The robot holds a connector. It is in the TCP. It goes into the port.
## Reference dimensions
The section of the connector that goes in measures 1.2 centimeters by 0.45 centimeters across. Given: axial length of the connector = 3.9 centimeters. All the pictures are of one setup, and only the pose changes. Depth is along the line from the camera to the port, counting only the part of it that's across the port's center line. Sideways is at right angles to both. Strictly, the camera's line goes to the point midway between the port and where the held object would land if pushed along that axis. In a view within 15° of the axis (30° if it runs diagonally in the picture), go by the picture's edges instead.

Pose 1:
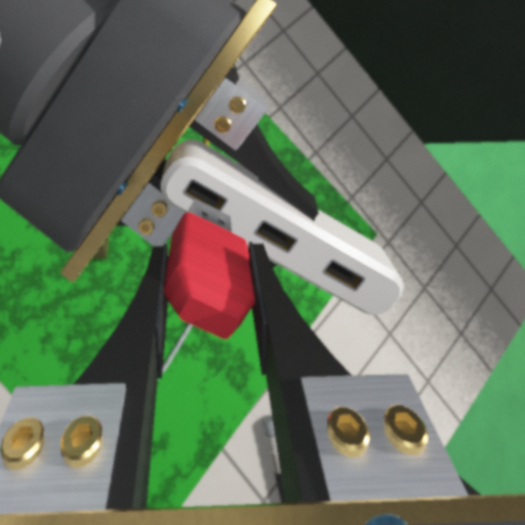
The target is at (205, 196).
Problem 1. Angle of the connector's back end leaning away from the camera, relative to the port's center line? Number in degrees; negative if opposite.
0
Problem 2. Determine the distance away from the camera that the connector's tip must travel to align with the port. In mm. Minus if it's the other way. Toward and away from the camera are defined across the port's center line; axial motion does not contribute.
-1.4
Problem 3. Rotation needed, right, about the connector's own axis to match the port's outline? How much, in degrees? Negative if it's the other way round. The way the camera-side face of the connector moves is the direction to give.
+4
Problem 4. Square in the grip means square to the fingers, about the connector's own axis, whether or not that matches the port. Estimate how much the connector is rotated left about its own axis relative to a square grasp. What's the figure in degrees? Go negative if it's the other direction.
-29
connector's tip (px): (209, 213)

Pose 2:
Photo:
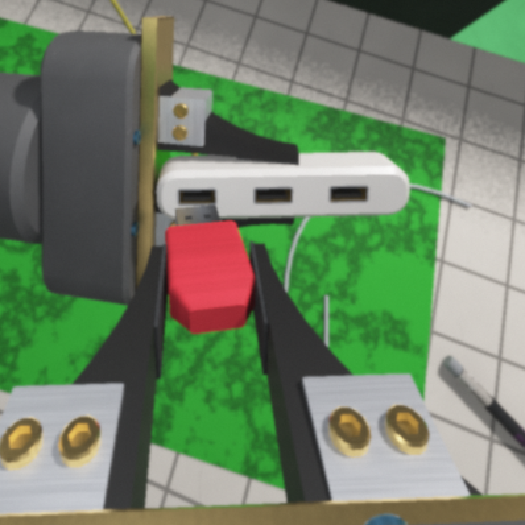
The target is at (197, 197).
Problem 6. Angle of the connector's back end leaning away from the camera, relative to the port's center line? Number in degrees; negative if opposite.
+4
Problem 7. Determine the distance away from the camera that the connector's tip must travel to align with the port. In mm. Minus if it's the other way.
+4.9
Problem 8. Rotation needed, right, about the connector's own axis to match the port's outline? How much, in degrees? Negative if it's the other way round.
0
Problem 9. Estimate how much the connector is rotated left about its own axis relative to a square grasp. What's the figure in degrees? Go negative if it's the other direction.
0
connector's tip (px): (195, 213)

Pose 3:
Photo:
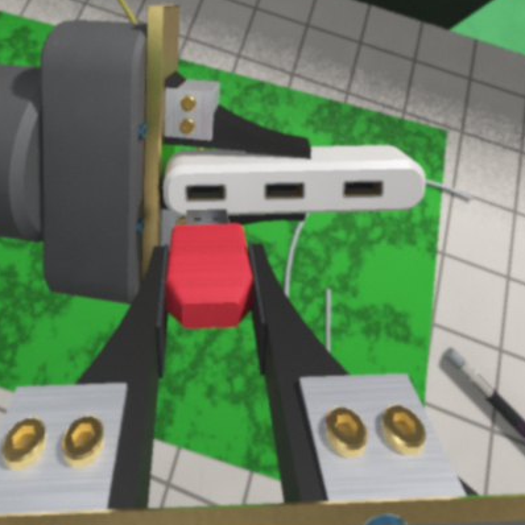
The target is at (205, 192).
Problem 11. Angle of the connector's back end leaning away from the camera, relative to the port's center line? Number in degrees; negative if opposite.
0
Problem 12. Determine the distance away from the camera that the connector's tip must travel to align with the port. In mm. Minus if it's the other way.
0.0
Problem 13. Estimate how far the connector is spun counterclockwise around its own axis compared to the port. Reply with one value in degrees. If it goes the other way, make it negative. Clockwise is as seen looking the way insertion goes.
0
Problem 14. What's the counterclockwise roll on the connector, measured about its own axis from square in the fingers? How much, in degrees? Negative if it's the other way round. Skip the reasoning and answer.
0
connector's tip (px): (206, 216)

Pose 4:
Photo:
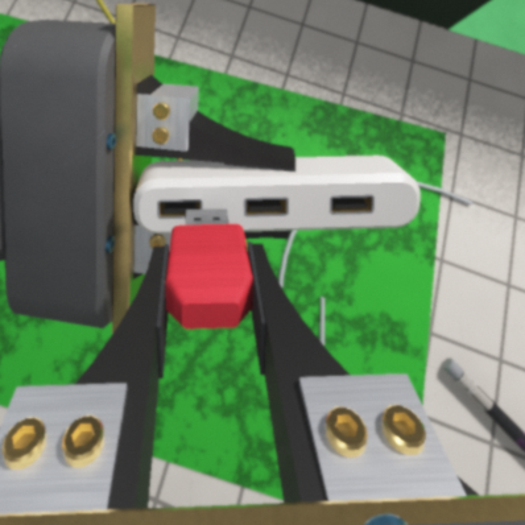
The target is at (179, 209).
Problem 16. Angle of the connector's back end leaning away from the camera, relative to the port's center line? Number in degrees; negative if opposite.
0
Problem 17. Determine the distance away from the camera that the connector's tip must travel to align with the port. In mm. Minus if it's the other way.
-0.3
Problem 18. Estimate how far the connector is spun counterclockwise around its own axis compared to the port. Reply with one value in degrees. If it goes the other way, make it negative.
0
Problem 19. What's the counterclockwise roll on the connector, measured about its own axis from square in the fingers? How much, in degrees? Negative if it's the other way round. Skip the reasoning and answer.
0
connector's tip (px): (206, 216)

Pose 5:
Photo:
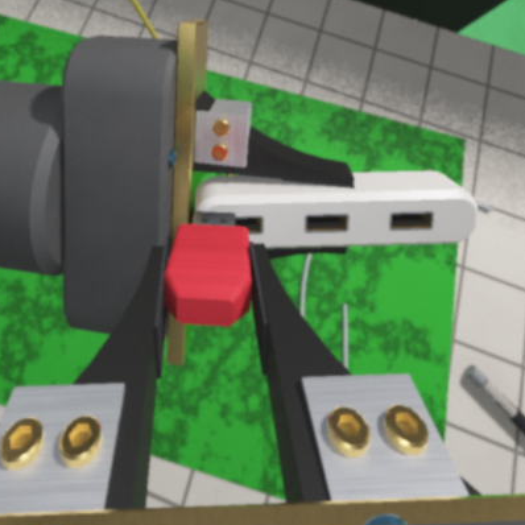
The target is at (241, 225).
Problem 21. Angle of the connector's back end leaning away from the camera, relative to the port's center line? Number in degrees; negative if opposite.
-3
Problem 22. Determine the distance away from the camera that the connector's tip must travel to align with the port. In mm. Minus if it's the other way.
+5.1
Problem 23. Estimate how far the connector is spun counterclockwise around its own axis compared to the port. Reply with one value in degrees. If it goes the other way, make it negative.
-1
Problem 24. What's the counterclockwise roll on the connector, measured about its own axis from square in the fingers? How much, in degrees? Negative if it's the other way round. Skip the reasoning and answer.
-1
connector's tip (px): (215, 218)

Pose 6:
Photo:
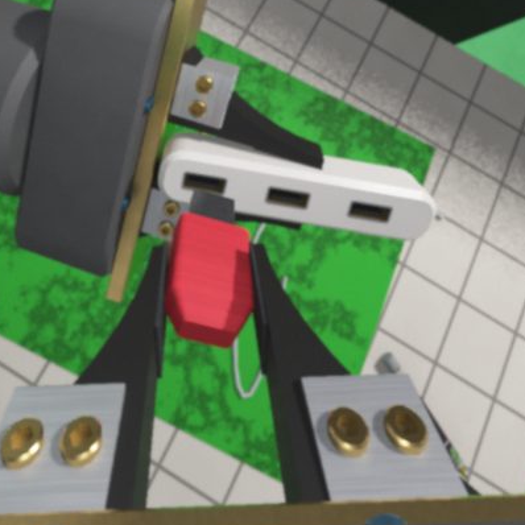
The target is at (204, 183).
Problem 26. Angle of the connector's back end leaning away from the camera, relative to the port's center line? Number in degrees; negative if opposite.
+11
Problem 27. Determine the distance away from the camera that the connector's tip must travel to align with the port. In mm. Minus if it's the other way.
-1.1
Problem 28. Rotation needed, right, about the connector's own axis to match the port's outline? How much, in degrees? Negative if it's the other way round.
-8
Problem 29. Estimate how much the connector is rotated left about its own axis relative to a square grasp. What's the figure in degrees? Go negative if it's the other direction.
-19
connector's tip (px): (212, 199)

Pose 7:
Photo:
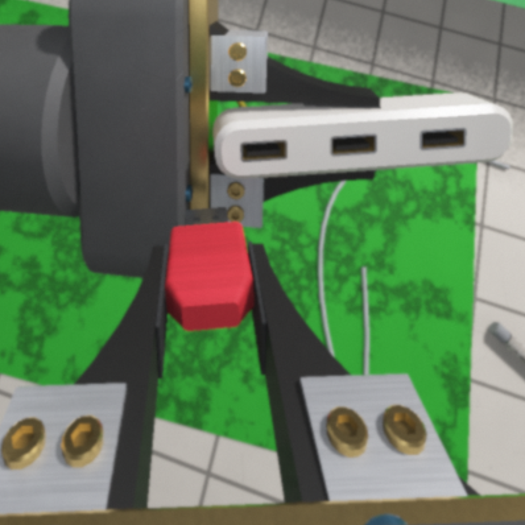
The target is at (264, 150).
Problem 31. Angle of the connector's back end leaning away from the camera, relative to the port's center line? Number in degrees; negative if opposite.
0
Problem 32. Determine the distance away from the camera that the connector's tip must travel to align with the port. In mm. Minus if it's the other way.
-15.7
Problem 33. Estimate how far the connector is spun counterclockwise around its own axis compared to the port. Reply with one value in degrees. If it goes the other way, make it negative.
+1
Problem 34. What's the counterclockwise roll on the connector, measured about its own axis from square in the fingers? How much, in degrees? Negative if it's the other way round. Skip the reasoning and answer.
+3
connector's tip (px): (206, 215)

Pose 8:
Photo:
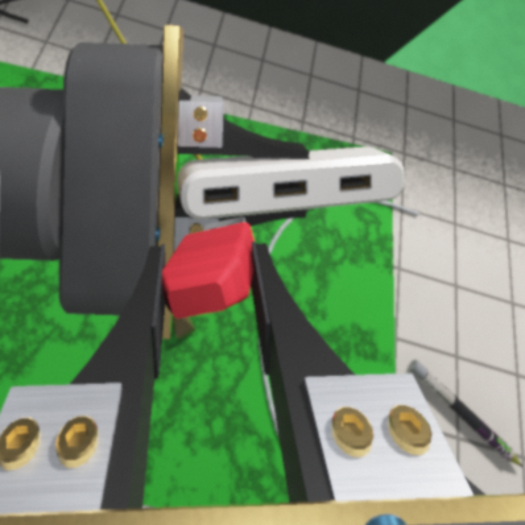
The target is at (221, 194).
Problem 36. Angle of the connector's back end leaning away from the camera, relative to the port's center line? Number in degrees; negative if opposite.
-13
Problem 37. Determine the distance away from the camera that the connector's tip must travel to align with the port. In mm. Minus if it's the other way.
+1.9
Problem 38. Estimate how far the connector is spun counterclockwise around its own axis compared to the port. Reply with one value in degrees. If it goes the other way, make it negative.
+15
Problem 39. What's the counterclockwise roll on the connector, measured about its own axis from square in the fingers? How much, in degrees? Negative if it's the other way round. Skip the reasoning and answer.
+15
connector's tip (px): (226, 227)
